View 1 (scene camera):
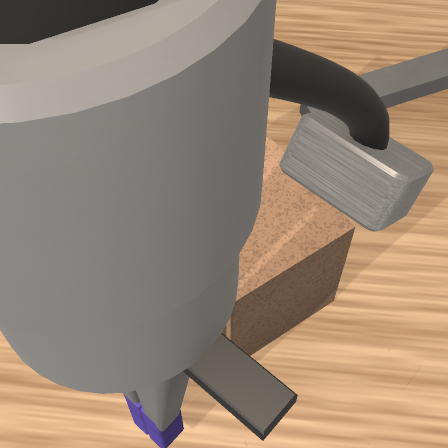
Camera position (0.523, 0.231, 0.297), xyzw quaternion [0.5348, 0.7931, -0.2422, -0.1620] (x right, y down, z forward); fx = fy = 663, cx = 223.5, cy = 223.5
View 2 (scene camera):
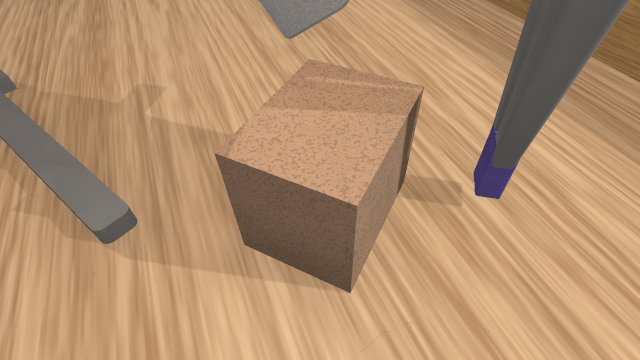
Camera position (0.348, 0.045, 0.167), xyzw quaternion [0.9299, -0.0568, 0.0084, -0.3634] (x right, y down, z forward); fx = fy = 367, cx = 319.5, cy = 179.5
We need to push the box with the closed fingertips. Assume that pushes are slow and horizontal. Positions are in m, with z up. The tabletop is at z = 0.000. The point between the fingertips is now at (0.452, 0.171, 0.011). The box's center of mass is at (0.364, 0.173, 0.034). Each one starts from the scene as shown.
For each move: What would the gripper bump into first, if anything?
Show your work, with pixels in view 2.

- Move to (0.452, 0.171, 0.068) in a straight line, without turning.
Path of the gripper's tip: (486, 185) to (525, 99)
Height above the table: 0.011 m to 0.068 m
Nothing is in the way.
Answer: Nothing

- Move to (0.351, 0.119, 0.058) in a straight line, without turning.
Path of the gripper's tip: (486, 185) to (312, 235)
Height above the table: 0.011 m to 0.058 m
After 0.080 m, a finger hits the box at (387, 151).
Answer: The box

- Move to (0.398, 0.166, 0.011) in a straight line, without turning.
Path of the gripper's tip: (486, 185) to (394, 202)
Height above the table: 0.011 m to 0.011 m
After 0.045 m, a finger hits the box at (416, 98).
Answer: The box
